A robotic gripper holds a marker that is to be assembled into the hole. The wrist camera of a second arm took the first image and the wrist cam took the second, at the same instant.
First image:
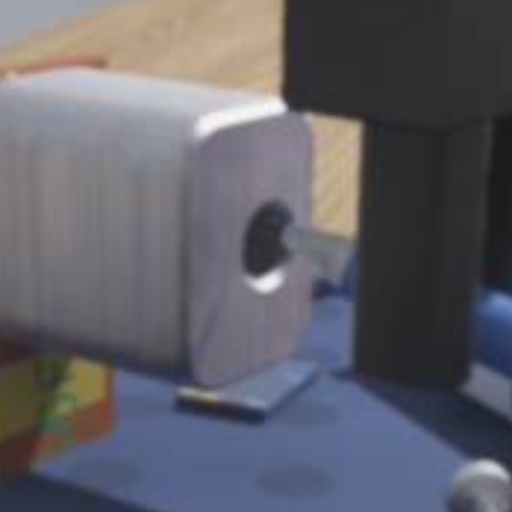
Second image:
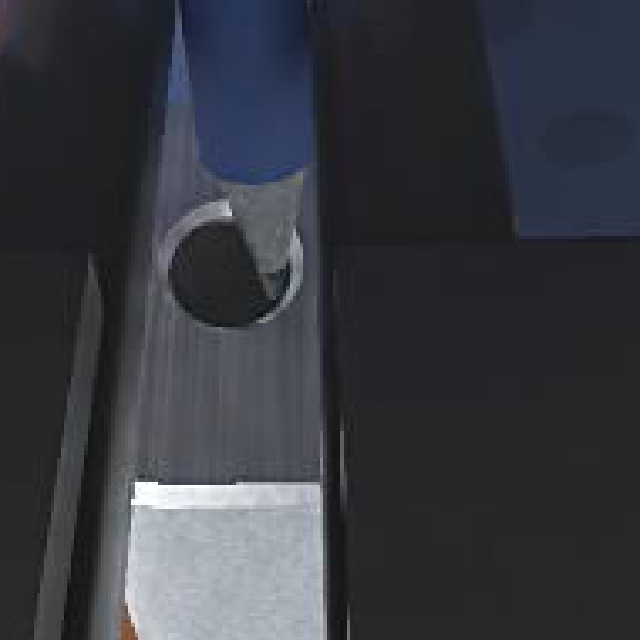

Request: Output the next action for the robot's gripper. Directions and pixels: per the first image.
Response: Tilt the marker's rear end 12° toward the top of the picture and 7° toward the viewer, pivoting on its leading end. Shift the marker 3.5 mm toward the bottom of the picture and 6.0 mm away from the viewer. Then guide it straight in.
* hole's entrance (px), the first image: (269,244)
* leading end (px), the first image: (264,222)
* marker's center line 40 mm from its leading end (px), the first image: (473,322)
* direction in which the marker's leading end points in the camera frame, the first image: [-0.82, -0.44, 0.37]
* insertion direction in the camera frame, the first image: [-0.82, -0.24, 0.52]
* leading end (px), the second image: (274,296)
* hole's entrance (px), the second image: (230,263)
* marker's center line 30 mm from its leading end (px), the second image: (248,41)
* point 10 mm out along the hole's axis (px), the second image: (224,206)
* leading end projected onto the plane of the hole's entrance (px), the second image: (275,308)
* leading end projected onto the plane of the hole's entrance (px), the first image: (253,219)

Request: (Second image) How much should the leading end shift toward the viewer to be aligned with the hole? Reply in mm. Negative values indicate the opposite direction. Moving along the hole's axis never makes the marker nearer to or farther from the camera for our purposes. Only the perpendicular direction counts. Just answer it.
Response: -5.5

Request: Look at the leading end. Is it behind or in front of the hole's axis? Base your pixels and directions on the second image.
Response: in front
